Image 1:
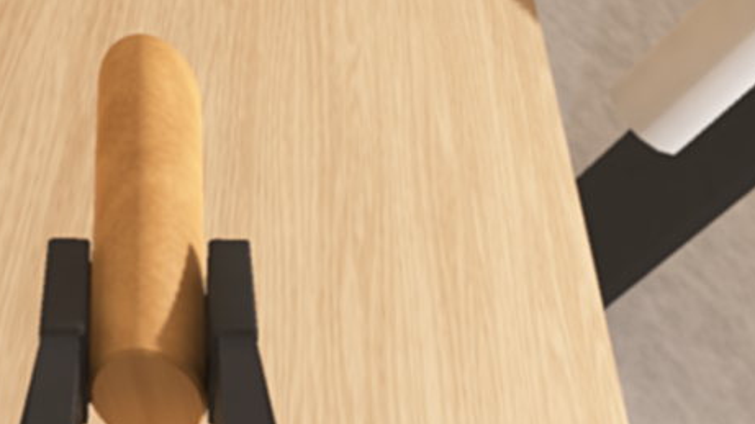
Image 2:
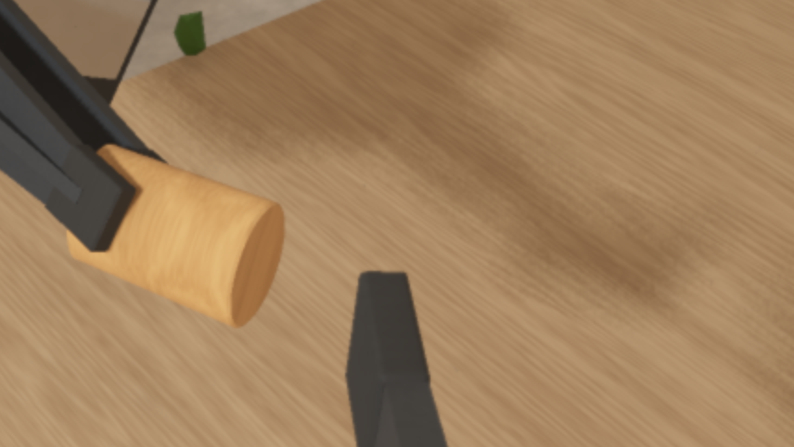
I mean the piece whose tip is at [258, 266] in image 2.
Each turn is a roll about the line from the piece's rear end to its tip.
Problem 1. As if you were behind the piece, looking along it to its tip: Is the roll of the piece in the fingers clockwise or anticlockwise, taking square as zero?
anticlockwise
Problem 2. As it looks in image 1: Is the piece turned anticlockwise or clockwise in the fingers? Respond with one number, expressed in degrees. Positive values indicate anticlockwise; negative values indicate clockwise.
+8
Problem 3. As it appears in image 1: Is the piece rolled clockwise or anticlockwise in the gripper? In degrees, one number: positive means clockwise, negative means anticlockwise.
-8
